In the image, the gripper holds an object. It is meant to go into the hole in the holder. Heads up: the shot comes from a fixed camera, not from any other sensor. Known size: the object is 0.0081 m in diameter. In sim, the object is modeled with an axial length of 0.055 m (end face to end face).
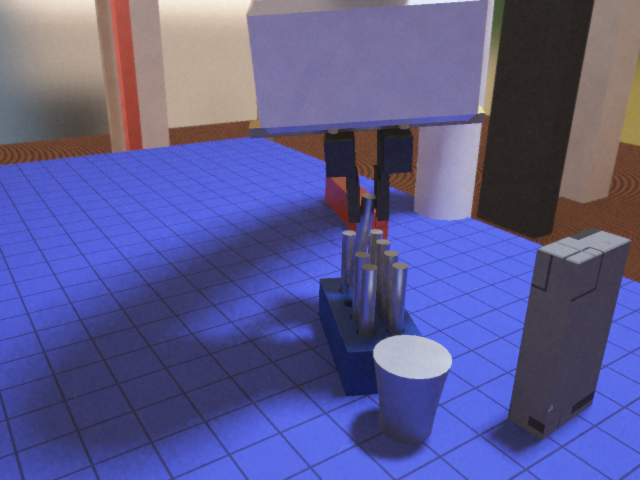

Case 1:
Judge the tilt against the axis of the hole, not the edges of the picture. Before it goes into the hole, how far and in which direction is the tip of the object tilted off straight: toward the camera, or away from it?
3° away from the camera
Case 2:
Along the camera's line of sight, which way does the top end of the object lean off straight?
Toward the camera
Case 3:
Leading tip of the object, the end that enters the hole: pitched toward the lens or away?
Away
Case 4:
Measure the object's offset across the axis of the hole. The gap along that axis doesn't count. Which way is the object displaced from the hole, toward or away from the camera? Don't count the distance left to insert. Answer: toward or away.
away
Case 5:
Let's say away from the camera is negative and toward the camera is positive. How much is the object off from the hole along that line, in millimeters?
-3.0 mm
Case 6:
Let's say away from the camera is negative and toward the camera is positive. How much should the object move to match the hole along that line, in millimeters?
+3.0 mm
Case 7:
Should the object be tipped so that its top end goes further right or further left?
left
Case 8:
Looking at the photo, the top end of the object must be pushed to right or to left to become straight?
left
